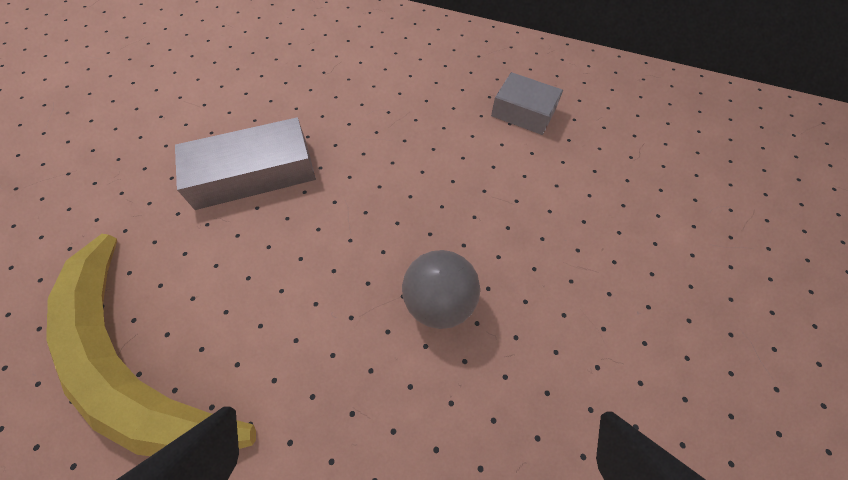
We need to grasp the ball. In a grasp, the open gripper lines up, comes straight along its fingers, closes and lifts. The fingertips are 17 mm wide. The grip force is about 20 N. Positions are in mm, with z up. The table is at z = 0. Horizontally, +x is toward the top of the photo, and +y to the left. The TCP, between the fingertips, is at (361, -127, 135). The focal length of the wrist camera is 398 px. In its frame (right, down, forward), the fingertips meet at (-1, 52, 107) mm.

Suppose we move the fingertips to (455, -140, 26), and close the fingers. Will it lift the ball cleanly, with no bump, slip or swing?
Yes
